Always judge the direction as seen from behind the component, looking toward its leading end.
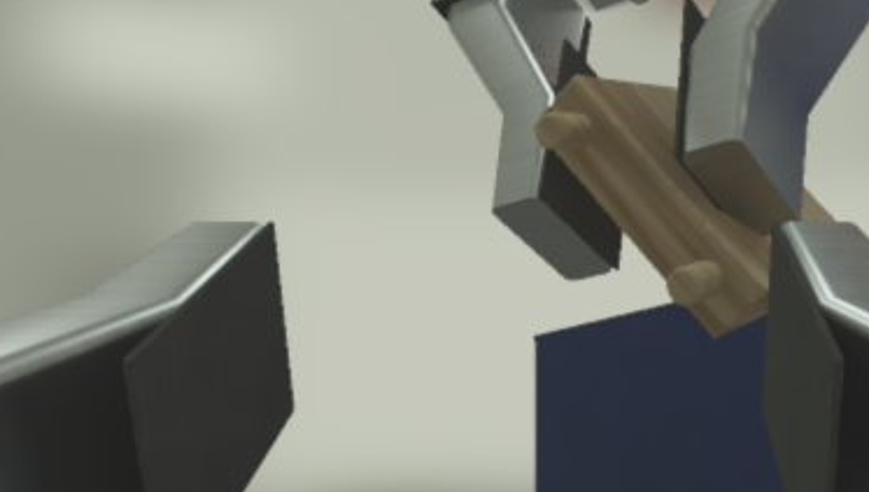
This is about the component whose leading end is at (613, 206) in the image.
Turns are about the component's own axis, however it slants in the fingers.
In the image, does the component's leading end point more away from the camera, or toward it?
toward
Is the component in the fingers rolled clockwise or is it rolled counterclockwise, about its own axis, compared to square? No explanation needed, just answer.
clockwise
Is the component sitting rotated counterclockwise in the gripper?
no
